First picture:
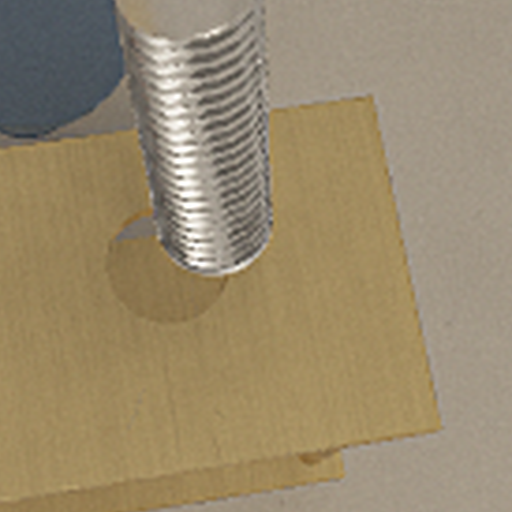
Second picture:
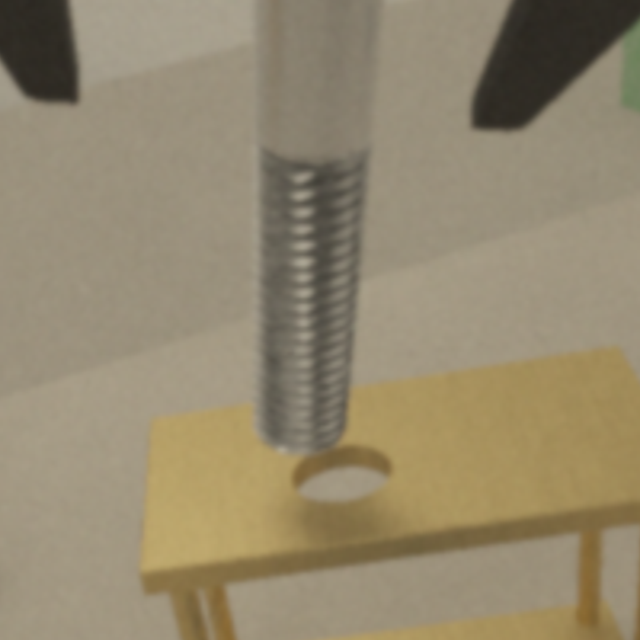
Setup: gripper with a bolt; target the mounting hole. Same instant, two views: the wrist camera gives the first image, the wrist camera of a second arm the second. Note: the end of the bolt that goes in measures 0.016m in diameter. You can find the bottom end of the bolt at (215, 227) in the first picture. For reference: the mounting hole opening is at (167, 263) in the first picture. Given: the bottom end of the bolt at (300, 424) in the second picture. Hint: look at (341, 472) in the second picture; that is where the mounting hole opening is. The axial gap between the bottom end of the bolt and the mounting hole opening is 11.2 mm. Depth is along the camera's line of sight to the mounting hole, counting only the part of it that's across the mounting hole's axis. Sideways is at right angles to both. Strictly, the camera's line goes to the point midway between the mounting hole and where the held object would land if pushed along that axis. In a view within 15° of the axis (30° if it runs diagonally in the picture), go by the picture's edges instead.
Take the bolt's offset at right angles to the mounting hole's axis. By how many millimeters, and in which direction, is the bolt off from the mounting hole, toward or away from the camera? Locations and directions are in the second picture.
1.3 mm toward the camera
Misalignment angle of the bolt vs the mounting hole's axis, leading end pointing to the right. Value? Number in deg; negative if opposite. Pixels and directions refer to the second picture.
-8
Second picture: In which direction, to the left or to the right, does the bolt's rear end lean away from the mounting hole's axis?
right
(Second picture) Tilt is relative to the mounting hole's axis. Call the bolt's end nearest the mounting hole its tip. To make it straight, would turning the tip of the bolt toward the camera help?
Yes
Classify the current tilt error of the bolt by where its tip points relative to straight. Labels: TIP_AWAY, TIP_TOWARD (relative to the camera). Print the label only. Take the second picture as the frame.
TIP_AWAY
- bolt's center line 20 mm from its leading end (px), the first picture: (206, 148)
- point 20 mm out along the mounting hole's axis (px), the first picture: (183, 224)
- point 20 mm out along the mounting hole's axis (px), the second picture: (327, 367)
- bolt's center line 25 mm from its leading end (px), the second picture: (305, 302)
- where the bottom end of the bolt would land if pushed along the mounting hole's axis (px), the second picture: (308, 481)
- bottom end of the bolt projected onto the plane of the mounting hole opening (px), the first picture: (204, 248)
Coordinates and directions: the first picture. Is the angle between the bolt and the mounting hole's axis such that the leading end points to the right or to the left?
right
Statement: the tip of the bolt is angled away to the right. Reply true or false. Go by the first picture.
true
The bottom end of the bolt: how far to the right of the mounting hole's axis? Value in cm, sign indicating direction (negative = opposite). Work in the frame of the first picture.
+0.40
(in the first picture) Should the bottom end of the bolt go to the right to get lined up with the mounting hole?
no
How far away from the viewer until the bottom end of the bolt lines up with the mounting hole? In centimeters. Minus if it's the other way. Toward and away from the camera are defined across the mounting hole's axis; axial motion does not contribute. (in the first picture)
-0.42
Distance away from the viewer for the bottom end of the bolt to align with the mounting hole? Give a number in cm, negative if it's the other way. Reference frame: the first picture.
-0.42
